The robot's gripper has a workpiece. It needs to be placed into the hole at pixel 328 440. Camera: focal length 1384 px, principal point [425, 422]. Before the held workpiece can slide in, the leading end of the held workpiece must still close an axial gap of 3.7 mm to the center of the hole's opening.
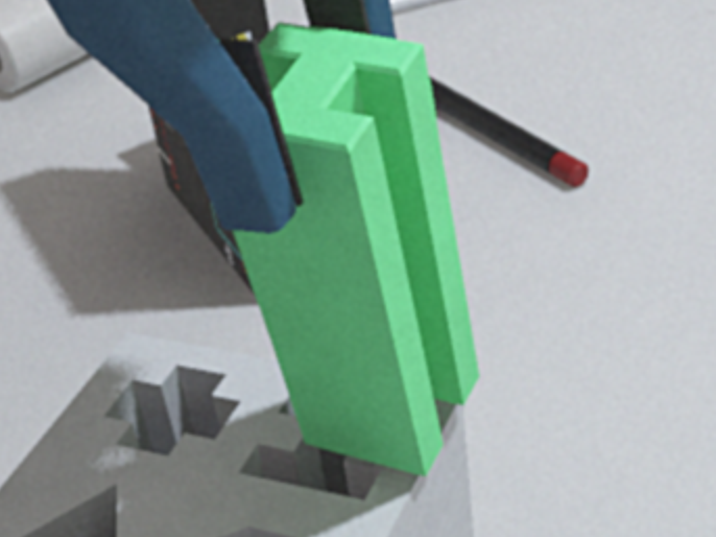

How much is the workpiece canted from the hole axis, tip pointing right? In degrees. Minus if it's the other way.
4.6

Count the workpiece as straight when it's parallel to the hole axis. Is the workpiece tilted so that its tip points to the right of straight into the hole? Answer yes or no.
yes

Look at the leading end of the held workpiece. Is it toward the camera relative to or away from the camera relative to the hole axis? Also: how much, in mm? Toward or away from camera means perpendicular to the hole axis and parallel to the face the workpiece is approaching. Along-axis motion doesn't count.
away, 1.2 mm

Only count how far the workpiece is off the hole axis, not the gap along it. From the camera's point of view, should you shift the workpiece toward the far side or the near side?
The near side

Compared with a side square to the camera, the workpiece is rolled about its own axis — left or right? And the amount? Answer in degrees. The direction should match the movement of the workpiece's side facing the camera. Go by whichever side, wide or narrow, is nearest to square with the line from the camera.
left, 35.9°

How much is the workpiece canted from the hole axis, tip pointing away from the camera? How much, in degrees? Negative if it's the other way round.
7.8

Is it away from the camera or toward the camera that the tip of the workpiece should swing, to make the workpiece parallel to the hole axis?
toward

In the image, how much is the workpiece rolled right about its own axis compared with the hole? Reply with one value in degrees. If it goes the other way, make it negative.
-4.5

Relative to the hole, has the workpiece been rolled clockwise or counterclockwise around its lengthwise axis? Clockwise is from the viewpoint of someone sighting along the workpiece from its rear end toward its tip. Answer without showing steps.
clockwise

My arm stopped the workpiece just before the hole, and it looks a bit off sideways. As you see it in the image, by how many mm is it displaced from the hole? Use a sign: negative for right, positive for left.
-13.4 mm

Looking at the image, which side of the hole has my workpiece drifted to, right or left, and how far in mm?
Right, 13.4 mm

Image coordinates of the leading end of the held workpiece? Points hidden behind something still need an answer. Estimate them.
[393, 411]

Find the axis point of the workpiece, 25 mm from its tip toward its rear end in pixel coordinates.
[371, 323]

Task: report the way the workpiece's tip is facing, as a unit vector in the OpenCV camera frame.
[0.14, 0.63, 0.76]

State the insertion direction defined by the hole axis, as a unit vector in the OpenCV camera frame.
[0.08, 0.74, 0.67]

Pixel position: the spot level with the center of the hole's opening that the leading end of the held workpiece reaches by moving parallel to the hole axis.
[395, 425]

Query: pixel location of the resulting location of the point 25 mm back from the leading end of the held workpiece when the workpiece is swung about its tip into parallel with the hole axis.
[380, 309]

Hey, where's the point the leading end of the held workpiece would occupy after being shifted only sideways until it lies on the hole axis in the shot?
[325, 426]
